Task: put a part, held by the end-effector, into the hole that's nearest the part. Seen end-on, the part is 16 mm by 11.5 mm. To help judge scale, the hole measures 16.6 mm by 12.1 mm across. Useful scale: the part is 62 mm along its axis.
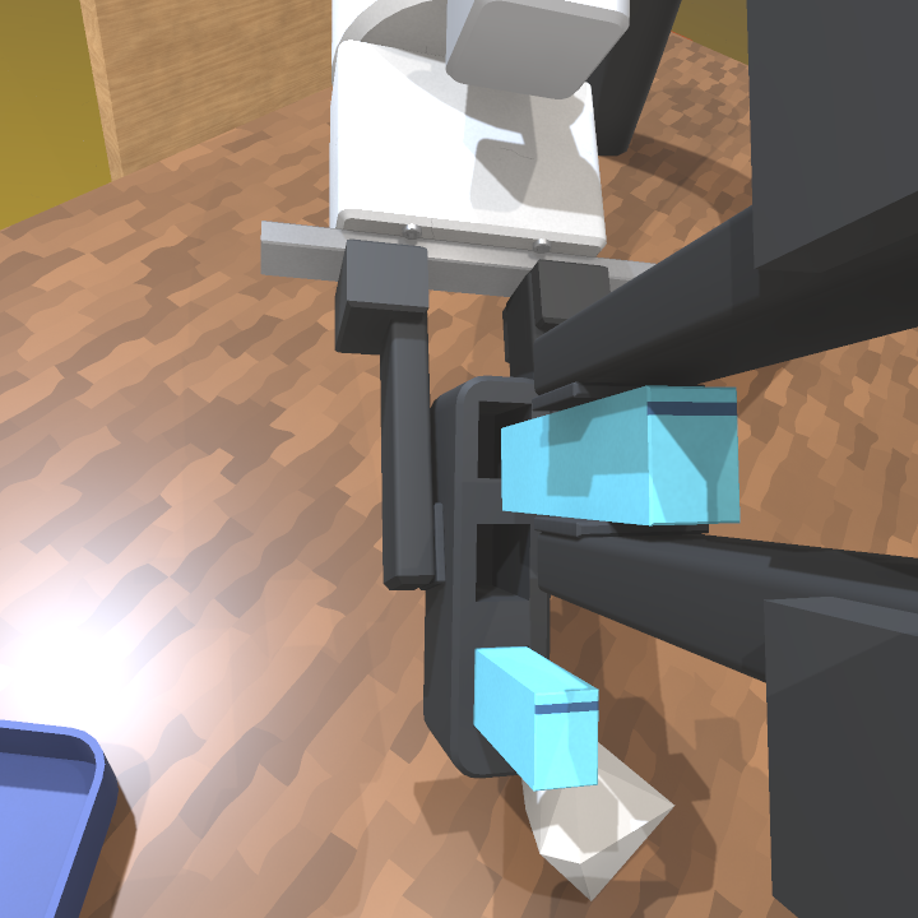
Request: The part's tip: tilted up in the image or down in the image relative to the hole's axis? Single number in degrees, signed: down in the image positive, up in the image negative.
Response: 0
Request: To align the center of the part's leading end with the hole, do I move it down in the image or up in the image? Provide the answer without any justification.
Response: up
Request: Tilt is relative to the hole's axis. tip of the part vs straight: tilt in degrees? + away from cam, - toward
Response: +2°
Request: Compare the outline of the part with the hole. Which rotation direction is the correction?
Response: Clockwise
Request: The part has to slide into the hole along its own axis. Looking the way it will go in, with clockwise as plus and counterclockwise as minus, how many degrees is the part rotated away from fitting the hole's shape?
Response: -2°
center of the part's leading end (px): x=529, y=469
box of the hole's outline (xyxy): [477, 400, 531, 479]
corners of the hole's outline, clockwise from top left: x=478, y=400, x=531, y=403, x=530, y=479, x=477, y=478
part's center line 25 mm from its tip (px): x=576, y=465
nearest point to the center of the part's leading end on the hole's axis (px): x=528, y=435
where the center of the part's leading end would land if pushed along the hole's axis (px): x=505, y=470
